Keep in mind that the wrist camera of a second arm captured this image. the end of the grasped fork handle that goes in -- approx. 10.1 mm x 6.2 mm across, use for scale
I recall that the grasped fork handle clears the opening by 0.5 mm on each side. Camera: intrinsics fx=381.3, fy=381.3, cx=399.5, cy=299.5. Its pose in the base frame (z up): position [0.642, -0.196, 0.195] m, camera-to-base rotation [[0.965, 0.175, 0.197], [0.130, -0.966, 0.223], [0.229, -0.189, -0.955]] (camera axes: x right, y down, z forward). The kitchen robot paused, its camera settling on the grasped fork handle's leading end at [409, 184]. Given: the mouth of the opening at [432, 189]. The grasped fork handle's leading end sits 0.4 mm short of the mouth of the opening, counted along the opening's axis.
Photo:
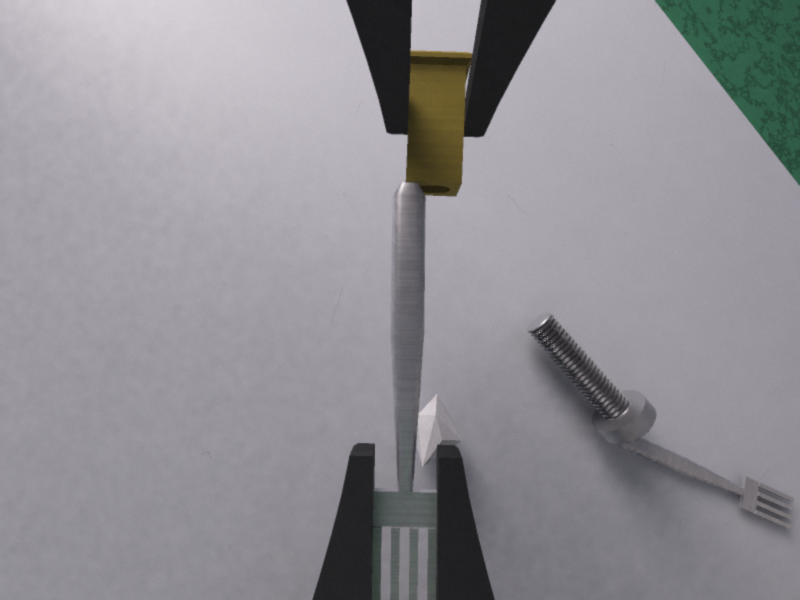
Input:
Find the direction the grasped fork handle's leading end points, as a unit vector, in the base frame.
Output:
[-0.15, 0.98, 0.16]
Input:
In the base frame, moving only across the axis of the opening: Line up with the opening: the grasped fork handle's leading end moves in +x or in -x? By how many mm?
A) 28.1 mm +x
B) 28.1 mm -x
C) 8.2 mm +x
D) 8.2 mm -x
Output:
C
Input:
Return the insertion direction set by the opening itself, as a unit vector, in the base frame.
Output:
[-0.13, 0.98, 0.16]
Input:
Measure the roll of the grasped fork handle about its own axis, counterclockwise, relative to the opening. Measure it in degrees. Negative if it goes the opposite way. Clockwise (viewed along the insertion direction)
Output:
0
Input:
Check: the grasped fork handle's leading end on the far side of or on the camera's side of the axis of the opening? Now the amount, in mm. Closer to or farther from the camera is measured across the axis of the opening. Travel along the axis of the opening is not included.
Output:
5.2 mm to the camera's side
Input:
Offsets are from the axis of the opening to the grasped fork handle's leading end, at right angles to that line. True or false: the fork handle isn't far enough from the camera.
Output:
True
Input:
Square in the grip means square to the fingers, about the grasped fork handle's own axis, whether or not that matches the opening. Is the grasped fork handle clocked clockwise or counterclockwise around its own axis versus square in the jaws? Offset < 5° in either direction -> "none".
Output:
none
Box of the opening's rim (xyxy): [414, 185, 449, 193]
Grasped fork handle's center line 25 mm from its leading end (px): [408, 266]
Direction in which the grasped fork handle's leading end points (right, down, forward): [0.01, -1.00, 0.04]
